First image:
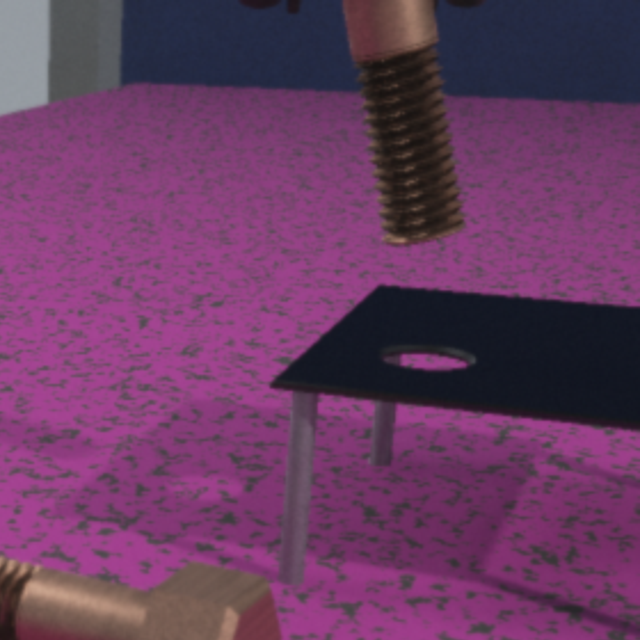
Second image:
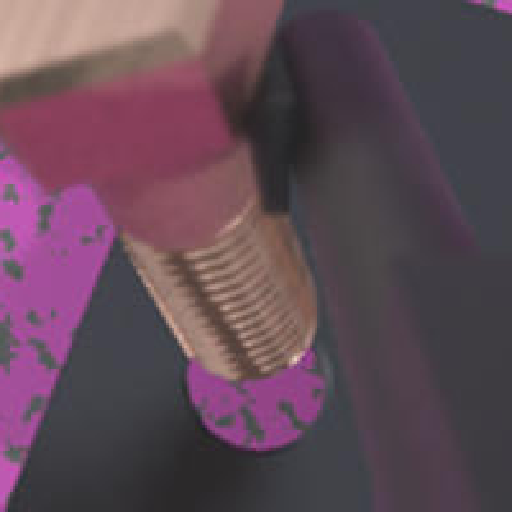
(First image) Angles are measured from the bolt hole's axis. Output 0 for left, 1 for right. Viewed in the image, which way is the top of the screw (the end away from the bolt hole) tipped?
0

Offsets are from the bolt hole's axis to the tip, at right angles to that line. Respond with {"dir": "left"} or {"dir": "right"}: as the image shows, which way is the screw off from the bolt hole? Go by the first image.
{"dir": "left"}

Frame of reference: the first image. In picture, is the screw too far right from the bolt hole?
No

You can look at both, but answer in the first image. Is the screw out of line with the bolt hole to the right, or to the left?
left

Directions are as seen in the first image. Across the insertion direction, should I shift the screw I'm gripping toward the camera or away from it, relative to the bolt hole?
I should shift it away from the camera.
